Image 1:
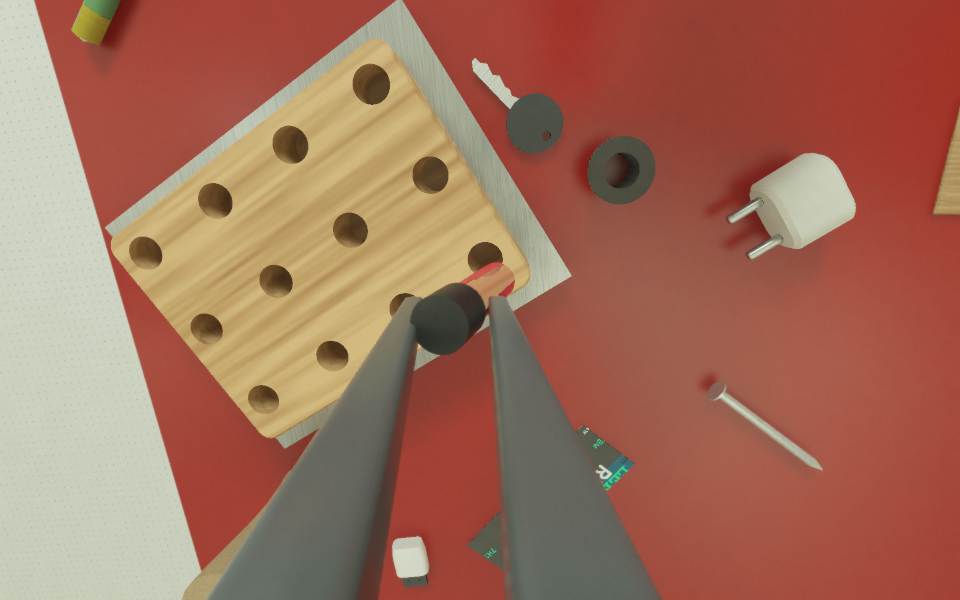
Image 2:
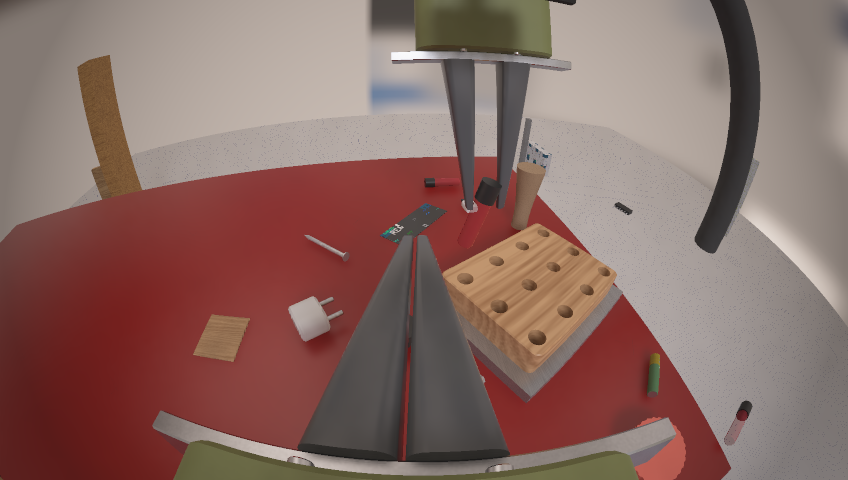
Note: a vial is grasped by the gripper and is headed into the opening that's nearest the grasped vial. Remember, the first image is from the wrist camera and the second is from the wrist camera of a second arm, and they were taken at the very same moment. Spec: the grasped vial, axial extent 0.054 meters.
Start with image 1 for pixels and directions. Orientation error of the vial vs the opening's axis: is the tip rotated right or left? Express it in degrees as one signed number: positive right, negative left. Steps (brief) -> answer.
Tip at (497, 280)
50 mm back along its center line: (445, 320)
If it were straight, that would be at (496, 325)
The difference has a component of 52.2 px left
At about 4.1 px/mm, that's 52.2 / 4.1 = 12.7 mm
Its tail end leans asin(12.7 / 50) = 15° that way, so its tip points right
So: 15
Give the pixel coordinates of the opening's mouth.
(485, 259)
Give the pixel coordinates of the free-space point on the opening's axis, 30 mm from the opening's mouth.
(483, 275)
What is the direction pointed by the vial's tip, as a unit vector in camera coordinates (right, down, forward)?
[0.31, -0.24, 0.92]
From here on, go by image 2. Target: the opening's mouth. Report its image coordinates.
(465, 278)
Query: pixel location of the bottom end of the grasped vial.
(464, 243)
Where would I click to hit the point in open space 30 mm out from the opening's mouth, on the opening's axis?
(469, 250)
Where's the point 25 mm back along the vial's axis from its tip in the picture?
(476, 217)
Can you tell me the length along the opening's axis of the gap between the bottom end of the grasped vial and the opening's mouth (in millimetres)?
36.9 mm
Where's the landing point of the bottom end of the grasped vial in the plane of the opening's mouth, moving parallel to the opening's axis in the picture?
(459, 278)
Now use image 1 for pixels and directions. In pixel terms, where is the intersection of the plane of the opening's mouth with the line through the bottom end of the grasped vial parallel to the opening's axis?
(497, 260)
